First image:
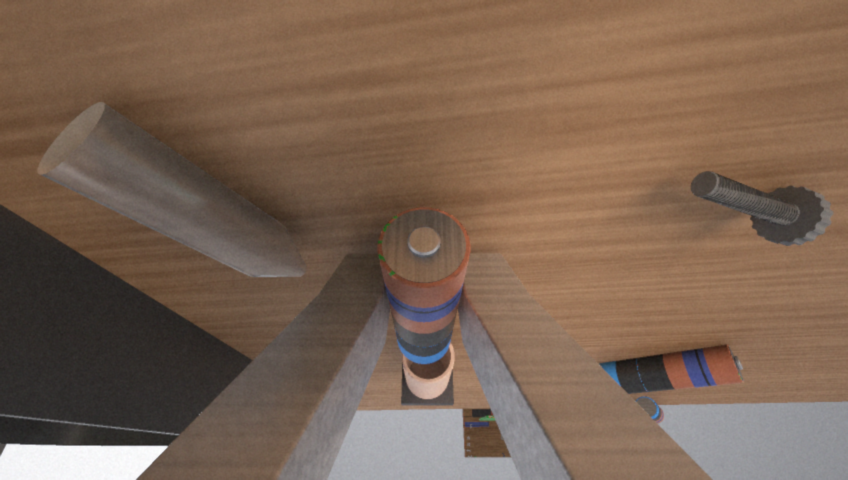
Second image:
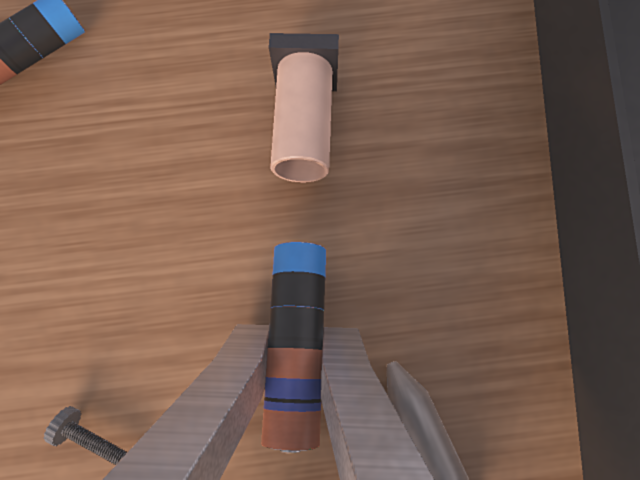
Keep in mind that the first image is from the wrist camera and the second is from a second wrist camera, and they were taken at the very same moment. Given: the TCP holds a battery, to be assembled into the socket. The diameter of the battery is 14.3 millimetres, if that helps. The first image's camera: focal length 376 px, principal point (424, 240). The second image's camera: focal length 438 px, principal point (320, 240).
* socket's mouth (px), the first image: (428, 355)
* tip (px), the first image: (424, 336)
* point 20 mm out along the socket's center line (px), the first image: (428, 337)
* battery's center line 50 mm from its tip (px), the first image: (424, 243)
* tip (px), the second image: (300, 248)
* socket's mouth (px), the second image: (299, 170)
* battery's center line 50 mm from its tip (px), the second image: (290, 446)
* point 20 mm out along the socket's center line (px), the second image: (296, 236)
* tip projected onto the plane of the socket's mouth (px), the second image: (304, 169)
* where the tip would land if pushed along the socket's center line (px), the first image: (424, 357)

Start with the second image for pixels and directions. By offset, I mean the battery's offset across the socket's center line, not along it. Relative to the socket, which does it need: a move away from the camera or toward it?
away

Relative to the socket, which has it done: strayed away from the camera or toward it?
toward
